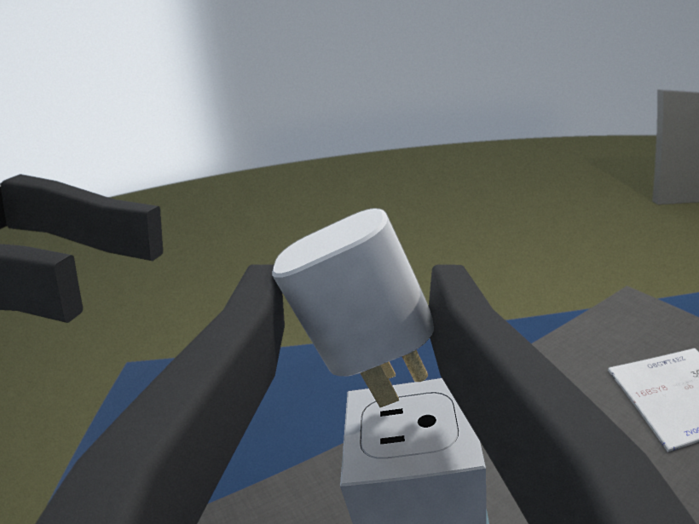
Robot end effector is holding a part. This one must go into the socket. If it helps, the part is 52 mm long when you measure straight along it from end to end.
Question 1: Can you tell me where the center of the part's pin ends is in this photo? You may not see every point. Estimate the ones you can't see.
(403,384)

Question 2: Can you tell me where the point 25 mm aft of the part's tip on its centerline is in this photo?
(370,321)

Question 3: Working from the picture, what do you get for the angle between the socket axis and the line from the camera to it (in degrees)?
47°

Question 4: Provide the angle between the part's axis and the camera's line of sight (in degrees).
54°

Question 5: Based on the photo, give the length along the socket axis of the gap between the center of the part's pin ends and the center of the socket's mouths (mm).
10.8 mm

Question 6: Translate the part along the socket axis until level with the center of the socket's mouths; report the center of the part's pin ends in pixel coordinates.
(408,410)

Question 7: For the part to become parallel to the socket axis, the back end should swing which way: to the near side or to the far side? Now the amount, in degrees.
Near side, 1°

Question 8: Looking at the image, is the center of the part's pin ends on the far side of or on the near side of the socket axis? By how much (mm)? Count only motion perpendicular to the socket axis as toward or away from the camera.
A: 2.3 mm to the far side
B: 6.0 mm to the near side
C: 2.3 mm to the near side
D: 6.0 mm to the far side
D

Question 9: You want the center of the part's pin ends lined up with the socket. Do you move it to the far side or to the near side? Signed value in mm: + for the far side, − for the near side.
-6.0

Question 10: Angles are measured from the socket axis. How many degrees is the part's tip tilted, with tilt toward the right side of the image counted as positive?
14°

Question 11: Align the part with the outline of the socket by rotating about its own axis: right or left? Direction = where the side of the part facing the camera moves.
Left

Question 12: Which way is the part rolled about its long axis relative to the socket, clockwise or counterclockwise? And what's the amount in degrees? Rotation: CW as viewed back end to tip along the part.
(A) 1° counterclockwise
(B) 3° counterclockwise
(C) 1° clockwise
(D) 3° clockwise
B
